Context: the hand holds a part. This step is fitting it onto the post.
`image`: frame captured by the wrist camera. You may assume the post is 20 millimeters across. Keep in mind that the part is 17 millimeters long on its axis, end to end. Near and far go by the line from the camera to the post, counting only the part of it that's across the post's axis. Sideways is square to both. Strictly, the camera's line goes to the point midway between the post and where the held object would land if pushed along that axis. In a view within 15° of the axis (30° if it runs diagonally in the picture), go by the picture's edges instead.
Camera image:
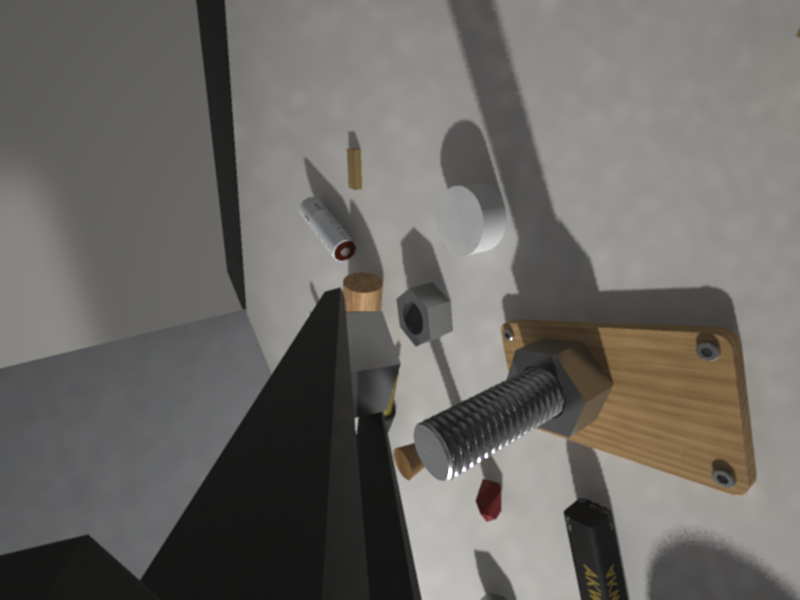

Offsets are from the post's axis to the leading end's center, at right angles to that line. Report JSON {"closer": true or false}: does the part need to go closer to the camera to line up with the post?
{"closer": true}

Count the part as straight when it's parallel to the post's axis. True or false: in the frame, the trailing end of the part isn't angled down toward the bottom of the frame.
True

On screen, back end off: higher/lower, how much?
Higher, 9°

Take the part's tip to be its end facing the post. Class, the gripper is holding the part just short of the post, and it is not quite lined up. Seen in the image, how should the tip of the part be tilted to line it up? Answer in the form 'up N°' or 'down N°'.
up 9°

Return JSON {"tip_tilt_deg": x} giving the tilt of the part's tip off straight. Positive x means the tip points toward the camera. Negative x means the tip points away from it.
{"tip_tilt_deg": -8}

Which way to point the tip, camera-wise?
Toward the camera.

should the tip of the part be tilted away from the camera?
no

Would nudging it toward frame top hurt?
Yes
